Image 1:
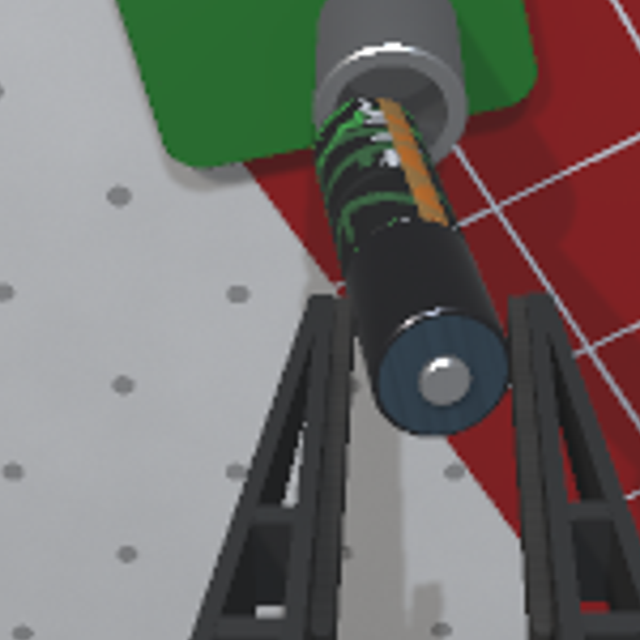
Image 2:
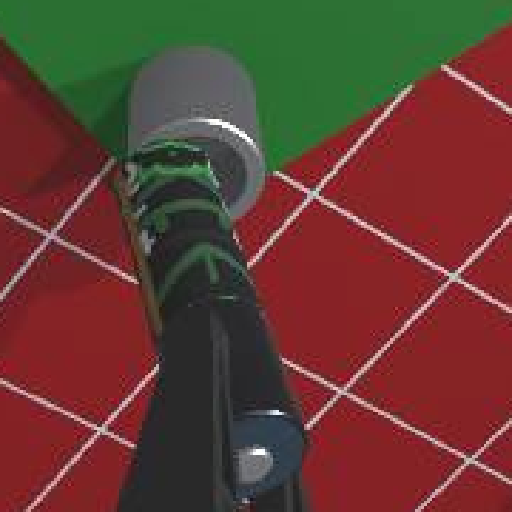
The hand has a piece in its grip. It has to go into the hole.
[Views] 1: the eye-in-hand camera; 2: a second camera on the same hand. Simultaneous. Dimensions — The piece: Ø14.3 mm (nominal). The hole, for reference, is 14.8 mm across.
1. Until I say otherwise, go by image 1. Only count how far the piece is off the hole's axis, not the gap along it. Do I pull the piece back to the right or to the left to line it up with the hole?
right
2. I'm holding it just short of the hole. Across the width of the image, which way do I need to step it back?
To the right.
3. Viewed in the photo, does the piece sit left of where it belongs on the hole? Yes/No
Yes
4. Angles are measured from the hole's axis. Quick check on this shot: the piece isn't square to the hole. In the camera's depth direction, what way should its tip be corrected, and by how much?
Toward the camera, 8°
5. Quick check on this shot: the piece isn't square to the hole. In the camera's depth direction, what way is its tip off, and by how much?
Away from the camera, 8°
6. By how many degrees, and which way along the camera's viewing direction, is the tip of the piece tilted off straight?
8° away from the camera
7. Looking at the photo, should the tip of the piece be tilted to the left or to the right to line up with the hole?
To the right.
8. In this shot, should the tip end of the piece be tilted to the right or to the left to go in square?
It should be tilted to the right.
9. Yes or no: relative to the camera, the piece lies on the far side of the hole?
Yes
